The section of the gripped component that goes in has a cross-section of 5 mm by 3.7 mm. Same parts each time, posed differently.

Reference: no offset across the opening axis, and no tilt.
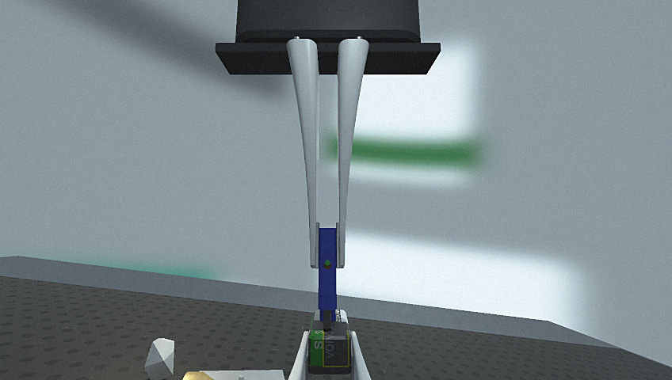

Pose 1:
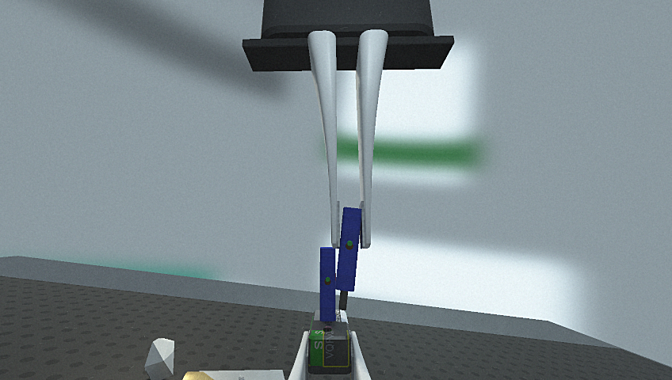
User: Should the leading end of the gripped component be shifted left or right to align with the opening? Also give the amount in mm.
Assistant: left, 7 mm
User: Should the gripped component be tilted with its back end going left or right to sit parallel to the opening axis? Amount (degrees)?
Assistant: left, 6 degrees
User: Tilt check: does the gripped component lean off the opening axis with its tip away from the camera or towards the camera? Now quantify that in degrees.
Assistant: away, 2 degrees
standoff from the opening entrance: 11 mm

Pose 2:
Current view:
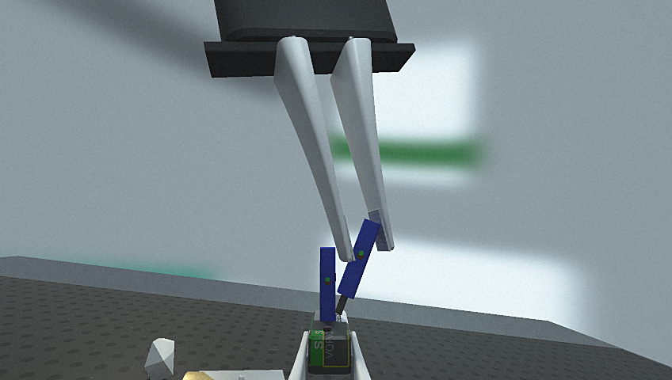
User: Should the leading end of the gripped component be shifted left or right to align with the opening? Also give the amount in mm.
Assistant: left, 6 mm
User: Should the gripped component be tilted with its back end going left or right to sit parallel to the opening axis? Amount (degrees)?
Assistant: left, 22 degrees
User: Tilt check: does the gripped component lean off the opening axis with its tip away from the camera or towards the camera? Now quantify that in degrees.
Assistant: 0 degrees
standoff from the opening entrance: 8 mm

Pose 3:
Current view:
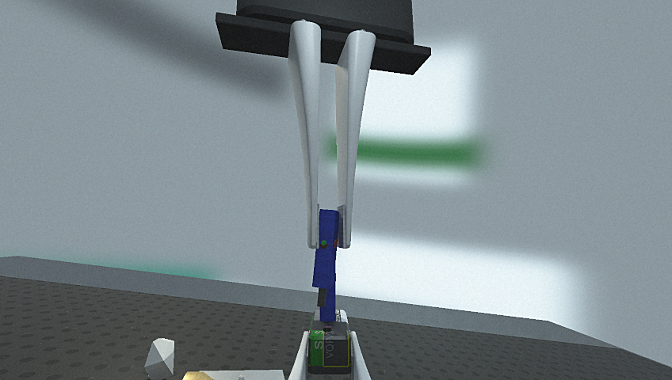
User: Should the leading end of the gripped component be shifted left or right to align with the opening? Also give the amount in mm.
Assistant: right, 3 mm
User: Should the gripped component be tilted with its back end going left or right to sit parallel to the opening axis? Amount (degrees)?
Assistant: left, 5 degrees
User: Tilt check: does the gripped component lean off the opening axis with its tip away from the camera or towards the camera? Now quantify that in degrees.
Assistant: 0 degrees
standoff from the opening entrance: 11 mm

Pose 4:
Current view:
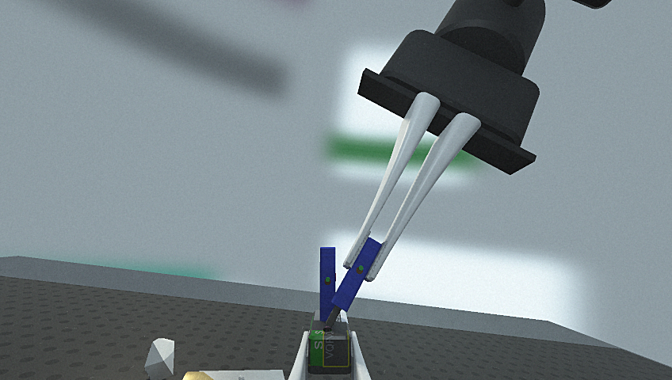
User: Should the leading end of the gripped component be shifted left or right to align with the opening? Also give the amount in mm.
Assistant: left, 1 mm
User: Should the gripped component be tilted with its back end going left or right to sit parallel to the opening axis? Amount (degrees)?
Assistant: left, 31 degrees
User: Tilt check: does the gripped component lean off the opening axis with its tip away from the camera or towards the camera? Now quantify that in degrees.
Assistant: towards, 14 degrees
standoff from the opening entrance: 1 mm

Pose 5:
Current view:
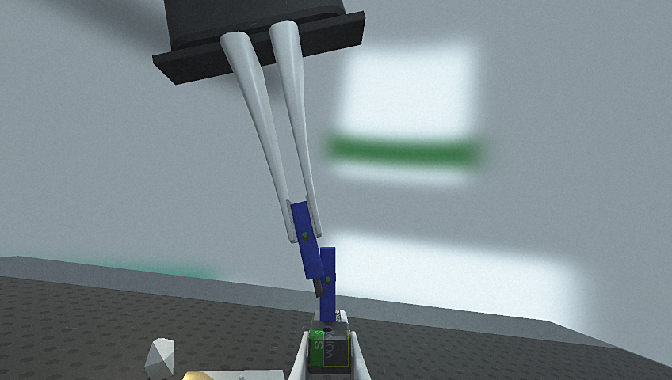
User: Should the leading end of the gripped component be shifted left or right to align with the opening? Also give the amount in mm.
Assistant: right, 4 mm
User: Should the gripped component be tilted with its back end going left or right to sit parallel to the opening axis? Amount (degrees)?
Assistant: right, 14 degrees
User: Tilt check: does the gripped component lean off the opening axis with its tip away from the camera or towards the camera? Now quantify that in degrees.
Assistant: towards, 1 degree
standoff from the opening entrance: 16 mm

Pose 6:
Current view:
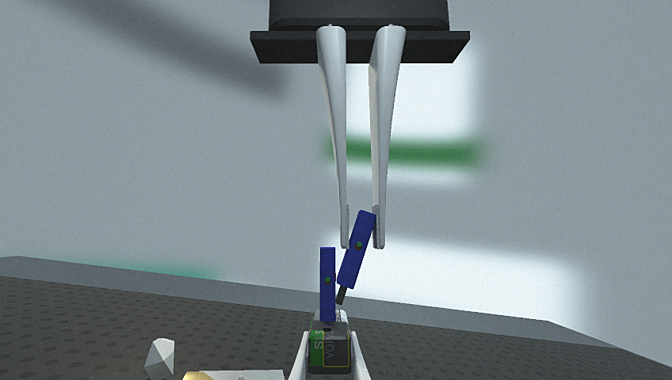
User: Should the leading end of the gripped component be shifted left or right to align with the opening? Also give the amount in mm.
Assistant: left, 6 mm
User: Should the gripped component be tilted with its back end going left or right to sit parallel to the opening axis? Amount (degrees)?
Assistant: left, 19 degrees
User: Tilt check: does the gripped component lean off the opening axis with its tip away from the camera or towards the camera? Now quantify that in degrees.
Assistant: away, 1 degree
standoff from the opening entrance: 12 mm

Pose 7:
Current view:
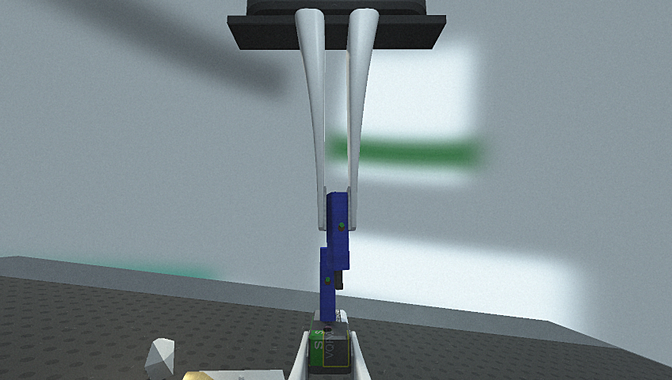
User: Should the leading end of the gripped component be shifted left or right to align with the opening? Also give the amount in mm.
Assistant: left, 6 mm
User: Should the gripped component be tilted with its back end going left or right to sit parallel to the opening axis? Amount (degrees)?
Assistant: right, 1 degree
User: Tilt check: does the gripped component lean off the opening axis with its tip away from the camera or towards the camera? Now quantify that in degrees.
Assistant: 0 degrees
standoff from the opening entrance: 20 mm
